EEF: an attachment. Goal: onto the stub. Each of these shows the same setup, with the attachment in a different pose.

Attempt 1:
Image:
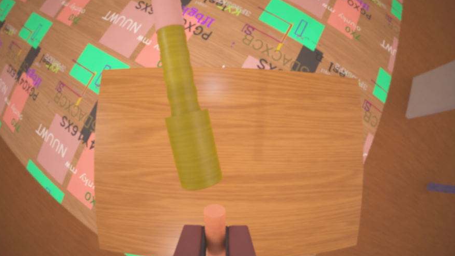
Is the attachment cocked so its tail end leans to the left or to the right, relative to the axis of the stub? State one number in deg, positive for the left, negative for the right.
10
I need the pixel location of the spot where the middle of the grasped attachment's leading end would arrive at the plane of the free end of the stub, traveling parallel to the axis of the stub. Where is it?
(204, 209)

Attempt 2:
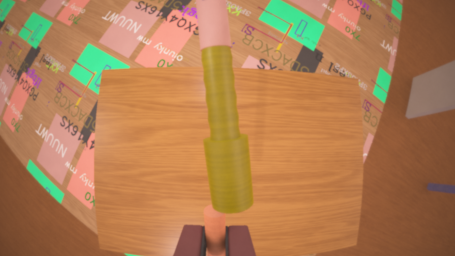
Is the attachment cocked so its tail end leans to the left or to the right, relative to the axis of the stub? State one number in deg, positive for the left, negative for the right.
6
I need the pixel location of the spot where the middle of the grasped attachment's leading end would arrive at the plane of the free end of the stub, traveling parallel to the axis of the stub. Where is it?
(232, 213)

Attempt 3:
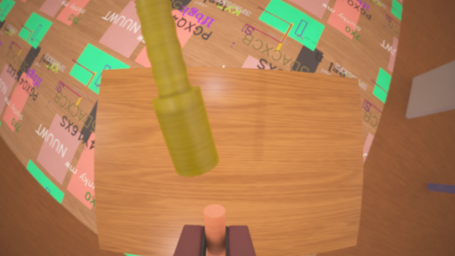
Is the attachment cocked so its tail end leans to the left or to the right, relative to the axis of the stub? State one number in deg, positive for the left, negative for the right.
13
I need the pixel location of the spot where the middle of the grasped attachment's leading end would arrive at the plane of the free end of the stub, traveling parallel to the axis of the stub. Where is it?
(201, 212)

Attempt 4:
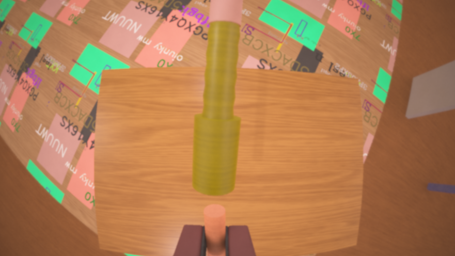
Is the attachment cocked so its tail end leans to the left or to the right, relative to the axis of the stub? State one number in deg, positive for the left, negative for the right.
-5
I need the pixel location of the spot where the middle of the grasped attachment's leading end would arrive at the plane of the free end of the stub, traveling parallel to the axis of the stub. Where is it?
(214, 210)

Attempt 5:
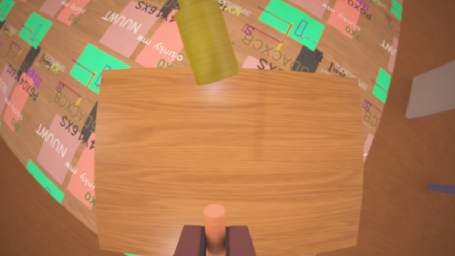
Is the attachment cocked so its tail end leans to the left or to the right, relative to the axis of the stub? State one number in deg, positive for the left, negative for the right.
17
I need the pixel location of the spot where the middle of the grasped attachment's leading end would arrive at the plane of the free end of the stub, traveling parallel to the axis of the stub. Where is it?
(219, 198)

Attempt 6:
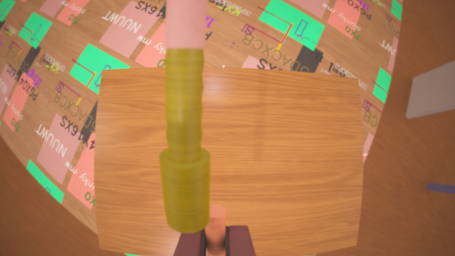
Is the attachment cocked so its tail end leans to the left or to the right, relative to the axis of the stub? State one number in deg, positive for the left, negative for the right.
-3
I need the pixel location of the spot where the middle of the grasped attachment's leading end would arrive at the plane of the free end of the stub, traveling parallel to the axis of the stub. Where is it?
(188, 224)

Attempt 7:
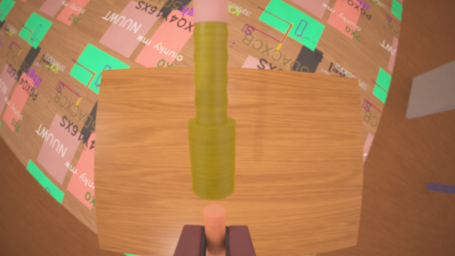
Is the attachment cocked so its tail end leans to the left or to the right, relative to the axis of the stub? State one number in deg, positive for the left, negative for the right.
0
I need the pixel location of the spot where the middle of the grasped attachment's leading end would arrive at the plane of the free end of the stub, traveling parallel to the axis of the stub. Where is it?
(214, 210)

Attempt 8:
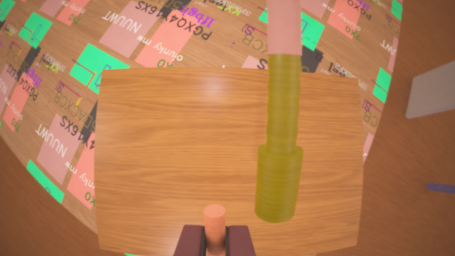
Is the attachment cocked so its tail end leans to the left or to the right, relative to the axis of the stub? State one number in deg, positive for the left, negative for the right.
1
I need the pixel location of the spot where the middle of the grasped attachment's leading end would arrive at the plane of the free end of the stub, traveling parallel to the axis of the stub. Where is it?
(274, 214)
